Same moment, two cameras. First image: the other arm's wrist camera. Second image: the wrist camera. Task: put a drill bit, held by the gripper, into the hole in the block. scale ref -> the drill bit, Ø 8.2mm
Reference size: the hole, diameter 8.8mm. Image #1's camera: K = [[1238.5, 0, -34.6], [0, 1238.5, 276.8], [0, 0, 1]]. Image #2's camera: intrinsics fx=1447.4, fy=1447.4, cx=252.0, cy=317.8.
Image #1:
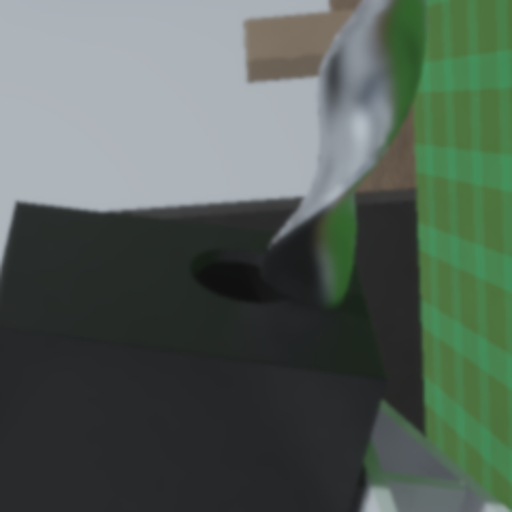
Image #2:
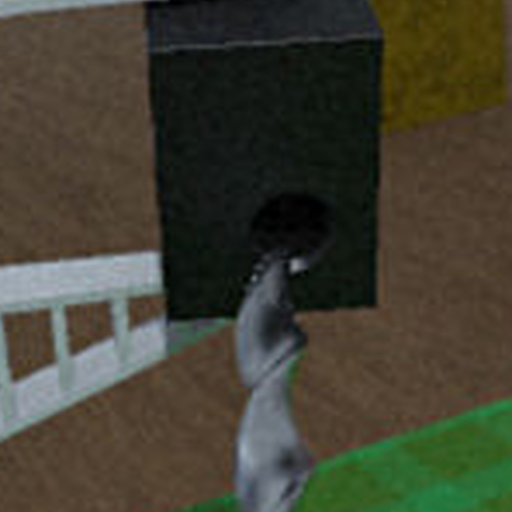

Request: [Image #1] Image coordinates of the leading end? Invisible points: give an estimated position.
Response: (298, 289)
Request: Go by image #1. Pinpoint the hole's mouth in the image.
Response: (244, 274)
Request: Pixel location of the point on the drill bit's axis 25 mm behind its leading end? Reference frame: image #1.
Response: (377, 51)
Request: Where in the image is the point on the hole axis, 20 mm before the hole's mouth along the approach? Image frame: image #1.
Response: (284, 82)
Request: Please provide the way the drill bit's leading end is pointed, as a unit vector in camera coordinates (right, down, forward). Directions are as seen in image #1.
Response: [-0.10, 0.80, 0.59]
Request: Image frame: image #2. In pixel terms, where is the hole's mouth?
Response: (292, 231)
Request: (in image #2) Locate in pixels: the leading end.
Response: (272, 271)
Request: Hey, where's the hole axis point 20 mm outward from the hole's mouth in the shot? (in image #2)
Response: (315, 325)
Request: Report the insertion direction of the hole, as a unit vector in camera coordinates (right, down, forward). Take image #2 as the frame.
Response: [-0.10, -0.54, 0.83]
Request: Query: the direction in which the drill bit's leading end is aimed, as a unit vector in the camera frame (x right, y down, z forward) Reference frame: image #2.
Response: [0.00, -0.59, 0.81]
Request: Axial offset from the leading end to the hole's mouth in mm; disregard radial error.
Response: 0.5 mm
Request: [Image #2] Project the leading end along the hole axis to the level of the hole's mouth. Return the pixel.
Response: (271, 269)
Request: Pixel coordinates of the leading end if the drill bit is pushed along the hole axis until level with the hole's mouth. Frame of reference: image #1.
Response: (297, 294)
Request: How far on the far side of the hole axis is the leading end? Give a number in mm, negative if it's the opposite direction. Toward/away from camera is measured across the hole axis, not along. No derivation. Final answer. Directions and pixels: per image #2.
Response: 4.4
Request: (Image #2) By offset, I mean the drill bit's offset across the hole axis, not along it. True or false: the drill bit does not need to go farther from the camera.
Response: True
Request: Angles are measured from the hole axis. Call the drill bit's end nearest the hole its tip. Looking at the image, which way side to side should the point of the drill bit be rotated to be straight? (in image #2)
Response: Left
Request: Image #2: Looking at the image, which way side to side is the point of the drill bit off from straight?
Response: Right
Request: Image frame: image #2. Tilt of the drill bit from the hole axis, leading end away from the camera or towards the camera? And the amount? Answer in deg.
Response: towards, 2°
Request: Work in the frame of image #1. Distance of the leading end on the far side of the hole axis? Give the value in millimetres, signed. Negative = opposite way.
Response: -1.6
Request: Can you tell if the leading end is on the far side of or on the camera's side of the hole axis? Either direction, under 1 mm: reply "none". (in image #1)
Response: camera's side
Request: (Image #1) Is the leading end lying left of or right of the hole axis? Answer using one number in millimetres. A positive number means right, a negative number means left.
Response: 5.3
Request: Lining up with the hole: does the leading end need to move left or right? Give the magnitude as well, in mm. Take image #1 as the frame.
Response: left, 5.3 mm
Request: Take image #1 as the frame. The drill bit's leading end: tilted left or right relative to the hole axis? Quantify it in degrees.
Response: left, 4°
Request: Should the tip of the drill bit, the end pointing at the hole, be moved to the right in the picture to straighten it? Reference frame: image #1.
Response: Yes
